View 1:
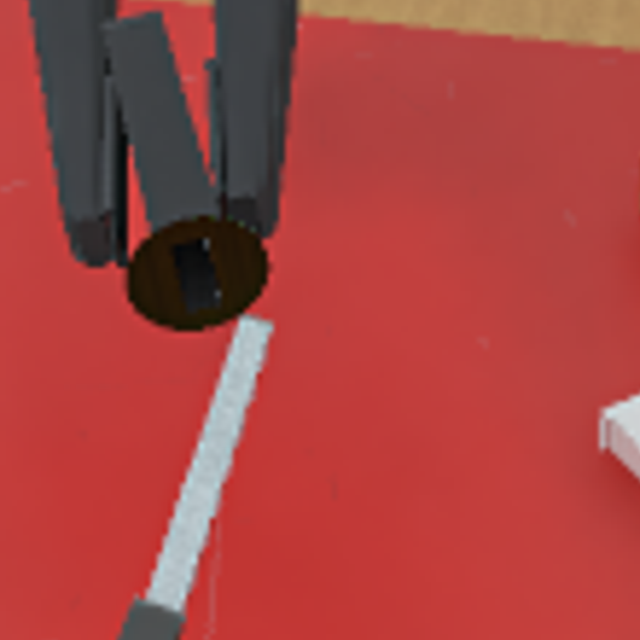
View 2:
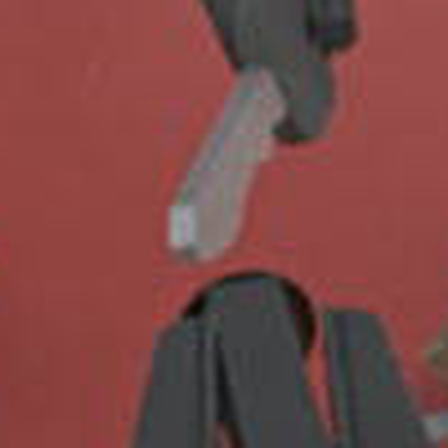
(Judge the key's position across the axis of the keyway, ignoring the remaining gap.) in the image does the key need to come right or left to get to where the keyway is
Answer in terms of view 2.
right
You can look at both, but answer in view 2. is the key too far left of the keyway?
yes
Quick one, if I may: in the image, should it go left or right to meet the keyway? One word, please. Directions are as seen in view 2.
right
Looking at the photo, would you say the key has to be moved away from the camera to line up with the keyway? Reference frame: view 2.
Yes
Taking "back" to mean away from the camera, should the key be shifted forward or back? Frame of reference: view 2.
back
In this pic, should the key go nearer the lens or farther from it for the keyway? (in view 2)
Farther
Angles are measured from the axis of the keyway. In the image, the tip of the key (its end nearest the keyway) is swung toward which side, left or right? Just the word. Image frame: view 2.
left
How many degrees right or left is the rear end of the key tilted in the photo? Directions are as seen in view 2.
24° right.
